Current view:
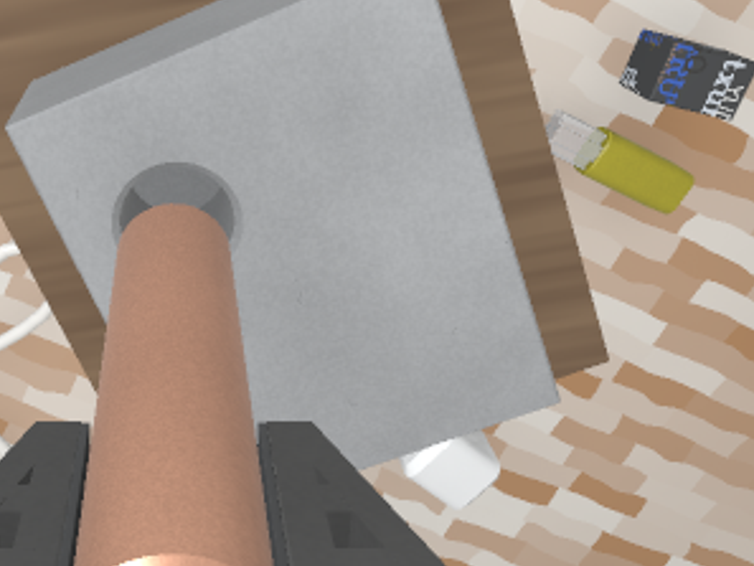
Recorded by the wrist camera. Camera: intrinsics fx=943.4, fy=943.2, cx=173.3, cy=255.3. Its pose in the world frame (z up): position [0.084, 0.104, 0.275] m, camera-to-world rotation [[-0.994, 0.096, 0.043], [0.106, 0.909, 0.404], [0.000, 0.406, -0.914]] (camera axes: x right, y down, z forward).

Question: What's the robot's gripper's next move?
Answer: It's lined up and straight, so push it straight in.

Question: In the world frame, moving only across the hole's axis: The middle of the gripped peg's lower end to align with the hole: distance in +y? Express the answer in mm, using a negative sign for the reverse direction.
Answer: 0

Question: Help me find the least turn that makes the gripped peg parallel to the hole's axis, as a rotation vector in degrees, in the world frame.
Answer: [0, 0, 0]

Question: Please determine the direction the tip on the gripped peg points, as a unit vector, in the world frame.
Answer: [0.00, 0.00, -1.00]

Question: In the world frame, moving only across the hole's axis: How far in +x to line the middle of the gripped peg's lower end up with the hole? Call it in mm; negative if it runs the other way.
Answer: -1

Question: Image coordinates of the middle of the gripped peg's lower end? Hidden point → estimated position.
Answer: (173, 251)

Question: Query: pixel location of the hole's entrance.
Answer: (177, 224)

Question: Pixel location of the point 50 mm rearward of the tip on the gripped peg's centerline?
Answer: (173, 460)

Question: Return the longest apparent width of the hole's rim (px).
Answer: 116 px

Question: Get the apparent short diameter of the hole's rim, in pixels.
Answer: 107 px

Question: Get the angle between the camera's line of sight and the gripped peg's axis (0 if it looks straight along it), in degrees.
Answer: 24°

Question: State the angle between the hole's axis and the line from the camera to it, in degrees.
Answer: 22°

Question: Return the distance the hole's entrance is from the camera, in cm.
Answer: 14.5 cm

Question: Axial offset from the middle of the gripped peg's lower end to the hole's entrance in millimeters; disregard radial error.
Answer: 10 mm

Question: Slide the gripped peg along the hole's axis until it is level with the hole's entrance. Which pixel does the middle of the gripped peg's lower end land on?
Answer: (173, 225)
